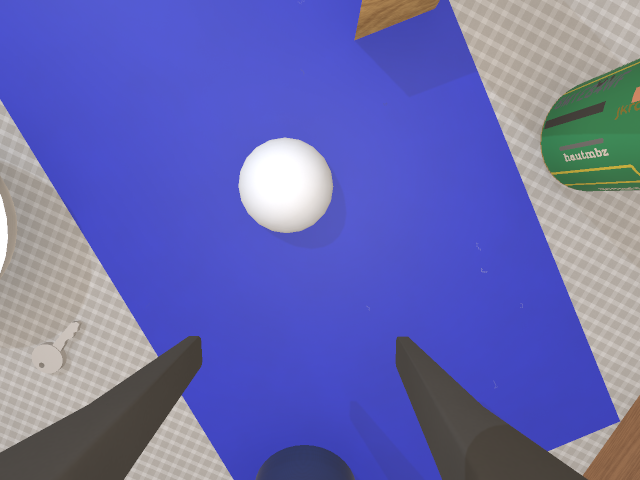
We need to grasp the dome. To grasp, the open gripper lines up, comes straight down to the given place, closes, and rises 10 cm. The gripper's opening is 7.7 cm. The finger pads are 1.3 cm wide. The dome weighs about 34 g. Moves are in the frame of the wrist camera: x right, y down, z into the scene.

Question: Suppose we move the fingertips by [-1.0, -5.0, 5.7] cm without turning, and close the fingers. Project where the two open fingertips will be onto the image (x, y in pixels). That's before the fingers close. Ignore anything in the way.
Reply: [222, 229] and [354, 229]

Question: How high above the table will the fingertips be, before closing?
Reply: 2.4 cm

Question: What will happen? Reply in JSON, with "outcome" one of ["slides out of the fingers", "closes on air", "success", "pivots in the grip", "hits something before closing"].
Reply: {"outcome": "closes on air"}

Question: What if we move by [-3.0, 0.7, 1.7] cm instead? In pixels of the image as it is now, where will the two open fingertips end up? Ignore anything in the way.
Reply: [149, 352] and [319, 353]

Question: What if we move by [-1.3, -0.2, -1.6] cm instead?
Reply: [147, 360] and [370, 361]

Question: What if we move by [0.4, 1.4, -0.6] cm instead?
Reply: [207, 392] and [411, 393]

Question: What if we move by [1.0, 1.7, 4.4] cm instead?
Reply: [252, 352] and [395, 353]

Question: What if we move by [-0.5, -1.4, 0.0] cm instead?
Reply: [190, 315] and [384, 315]

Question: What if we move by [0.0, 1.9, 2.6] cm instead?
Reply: [222, 370] and [382, 371]

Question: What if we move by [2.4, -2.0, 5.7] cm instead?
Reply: [280, 280] and [412, 280]

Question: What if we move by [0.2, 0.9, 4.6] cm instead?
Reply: [237, 336] and [378, 336]
